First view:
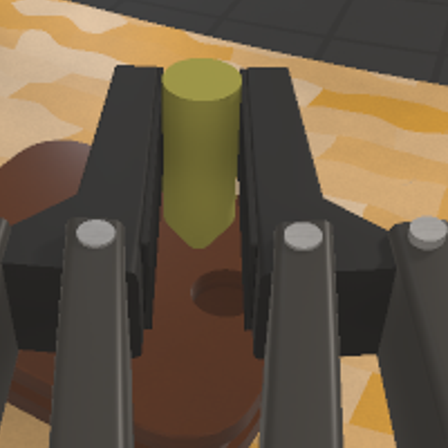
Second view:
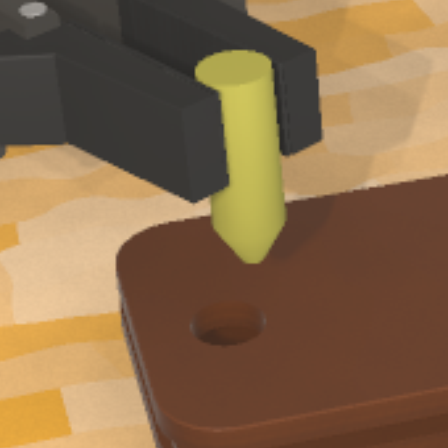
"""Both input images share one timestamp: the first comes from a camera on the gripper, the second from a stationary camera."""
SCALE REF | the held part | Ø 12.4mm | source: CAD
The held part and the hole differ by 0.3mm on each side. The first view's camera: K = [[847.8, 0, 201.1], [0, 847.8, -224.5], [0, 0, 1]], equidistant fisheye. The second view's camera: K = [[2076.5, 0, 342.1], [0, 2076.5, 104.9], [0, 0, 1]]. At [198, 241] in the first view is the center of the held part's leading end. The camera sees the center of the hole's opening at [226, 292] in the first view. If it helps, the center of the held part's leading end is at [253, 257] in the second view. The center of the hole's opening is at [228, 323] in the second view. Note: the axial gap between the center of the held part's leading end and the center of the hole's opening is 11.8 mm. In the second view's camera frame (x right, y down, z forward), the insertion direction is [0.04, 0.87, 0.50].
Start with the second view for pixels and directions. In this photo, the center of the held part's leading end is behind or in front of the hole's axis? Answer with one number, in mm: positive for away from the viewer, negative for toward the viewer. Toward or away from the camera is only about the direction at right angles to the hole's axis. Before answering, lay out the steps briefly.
The second view: leading end at [253, 257], hole at [228, 323]
The first view: leading end at [198, 241], hole at [226, 292]
Let g be the gap along the axis, d the offset away from the second view's camera, and s the offset to the right in the second view
s ≈ 5.1 mm
In the second view it looks 10.6 mm out along the axis: 0.81 g + 0.58 d - 0.01 s = 10.6
In the first view it looks 9.2 mm out along the axis: 0.7 g - 0.59 d + 0.41 s = 9.2
Solving: g = 11.8 mm, d = 1.9 mm
Answer: 1.9
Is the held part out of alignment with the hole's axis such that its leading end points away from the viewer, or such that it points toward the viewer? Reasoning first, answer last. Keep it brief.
If it were straight, the held part would be seen about 56° from end-on
It's seen about 58° from end-on
Its rear end leans 58 - 56 = 2° away from the viewer, so its leading end points toward the viewer
Answer: Toward
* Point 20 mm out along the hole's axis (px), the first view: [229, 214]
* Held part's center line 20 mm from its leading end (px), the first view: [200, 158]
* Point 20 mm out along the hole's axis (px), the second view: [220, 225]
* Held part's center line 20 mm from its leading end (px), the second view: [242, 155]
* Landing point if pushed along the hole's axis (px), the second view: [257, 314]
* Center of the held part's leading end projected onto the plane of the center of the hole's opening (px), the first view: [197, 286]
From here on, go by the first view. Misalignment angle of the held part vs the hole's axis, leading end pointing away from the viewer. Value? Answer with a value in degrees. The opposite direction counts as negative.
2
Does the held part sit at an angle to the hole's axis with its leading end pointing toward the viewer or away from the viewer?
Away
